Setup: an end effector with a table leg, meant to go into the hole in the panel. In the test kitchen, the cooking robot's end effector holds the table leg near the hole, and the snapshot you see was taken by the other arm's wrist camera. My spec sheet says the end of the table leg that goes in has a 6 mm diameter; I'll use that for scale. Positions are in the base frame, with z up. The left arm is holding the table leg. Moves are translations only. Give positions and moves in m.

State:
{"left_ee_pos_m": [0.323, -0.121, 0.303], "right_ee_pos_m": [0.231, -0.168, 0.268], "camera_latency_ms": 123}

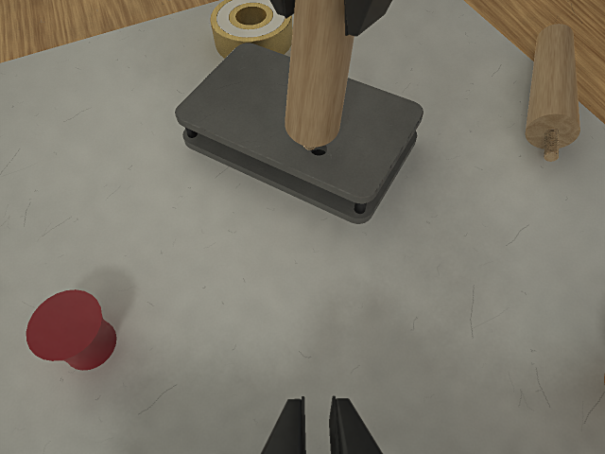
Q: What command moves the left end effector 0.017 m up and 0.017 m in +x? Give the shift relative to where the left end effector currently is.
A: [0.017, 0.000, 0.017]
